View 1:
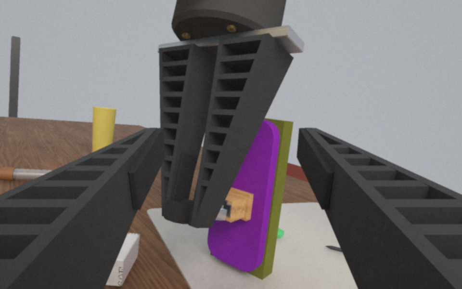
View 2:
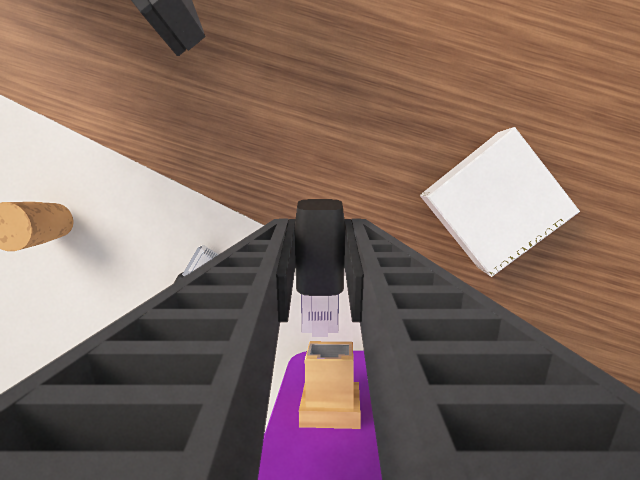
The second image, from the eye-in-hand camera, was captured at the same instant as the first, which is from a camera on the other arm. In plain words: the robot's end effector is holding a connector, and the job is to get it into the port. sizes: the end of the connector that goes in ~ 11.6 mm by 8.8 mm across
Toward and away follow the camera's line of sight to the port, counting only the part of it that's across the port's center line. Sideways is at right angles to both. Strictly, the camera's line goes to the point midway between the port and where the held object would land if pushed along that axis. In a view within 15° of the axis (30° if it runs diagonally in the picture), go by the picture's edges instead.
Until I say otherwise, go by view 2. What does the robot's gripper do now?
Tilt the connector's rear end 12.9 degrees to the far side, pivoting on its tip. Turn it 4.0 degrees clockwise, as seen from its rear end. Shift the connector 3.1 mm right and 0.7 mm to the near side. Then push it straight in.
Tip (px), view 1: (219, 213)
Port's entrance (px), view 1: (222, 208)
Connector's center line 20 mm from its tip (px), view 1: (198, 212)
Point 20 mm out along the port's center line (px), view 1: (202, 214)
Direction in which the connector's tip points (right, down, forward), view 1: [0.58, 0.20, 0.79]
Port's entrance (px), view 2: (330, 349)
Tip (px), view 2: (319, 327)
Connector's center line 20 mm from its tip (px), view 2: (319, 271)
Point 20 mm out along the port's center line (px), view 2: (329, 290)
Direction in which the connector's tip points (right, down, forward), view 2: [0.00, 0.93, 0.37]
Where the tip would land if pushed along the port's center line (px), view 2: (320, 349)
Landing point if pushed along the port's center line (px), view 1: (226, 210)
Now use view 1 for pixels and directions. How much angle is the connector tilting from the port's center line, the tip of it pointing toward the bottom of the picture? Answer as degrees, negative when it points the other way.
12.0
